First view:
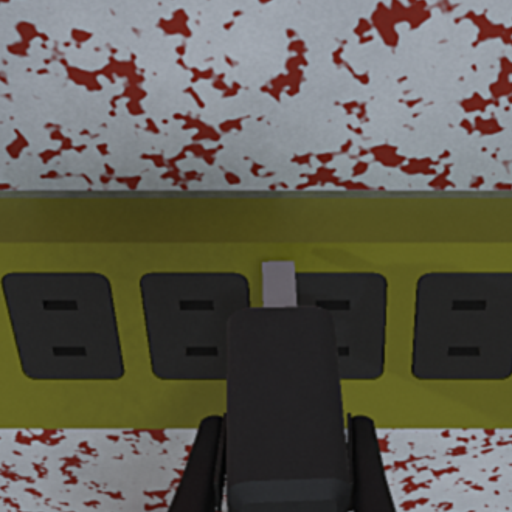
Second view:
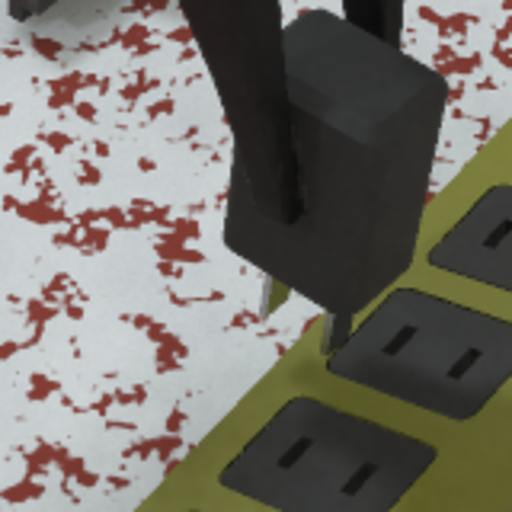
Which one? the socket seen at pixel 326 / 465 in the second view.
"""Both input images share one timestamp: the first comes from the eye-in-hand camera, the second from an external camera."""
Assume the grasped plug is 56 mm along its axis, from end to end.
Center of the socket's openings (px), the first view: (198, 328)
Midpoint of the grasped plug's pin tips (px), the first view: (278, 284)
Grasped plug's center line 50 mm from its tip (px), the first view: (287, 501)
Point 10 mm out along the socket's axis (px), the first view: (193, 355)
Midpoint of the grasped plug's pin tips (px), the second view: (304, 326)
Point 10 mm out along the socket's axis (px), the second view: (319, 421)
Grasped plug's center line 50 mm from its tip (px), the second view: (342, 96)
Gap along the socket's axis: 8.1 mm
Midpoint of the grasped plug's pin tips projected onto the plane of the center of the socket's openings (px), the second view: (310, 362)
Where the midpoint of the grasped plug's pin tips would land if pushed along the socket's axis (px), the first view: (279, 264)
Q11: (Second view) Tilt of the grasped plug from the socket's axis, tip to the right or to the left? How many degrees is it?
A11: Left, 13°
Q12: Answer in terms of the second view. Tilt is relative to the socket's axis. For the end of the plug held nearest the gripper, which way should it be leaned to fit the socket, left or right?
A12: left
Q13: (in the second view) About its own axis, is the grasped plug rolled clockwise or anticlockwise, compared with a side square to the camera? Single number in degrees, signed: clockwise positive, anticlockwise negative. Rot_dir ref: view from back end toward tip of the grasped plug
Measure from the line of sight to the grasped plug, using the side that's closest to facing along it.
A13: 31
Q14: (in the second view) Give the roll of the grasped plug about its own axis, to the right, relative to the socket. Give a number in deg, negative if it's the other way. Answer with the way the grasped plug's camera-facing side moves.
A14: -2
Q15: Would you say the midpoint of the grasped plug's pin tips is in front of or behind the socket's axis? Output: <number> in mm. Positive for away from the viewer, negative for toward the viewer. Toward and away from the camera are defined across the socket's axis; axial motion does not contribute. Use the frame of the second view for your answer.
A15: 25.0
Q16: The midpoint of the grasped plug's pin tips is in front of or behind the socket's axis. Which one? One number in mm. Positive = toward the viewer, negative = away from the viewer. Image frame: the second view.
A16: -25.0
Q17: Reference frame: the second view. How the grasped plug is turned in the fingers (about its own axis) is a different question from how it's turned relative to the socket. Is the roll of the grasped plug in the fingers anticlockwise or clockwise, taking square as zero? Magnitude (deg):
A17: Clockwise, 3°
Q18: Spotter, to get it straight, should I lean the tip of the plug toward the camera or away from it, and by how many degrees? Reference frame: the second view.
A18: Toward the camera, 7°
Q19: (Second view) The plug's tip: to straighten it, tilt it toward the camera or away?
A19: Toward, by 7°.
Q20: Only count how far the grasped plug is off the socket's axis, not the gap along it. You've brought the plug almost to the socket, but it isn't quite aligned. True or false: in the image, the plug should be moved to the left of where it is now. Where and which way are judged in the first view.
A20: True
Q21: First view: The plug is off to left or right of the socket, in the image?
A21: Right
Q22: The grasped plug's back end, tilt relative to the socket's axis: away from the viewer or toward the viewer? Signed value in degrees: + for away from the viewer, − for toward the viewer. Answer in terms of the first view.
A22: 13
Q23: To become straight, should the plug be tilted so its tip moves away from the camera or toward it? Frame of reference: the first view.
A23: It should be tilted so its tip moves away from the camera.
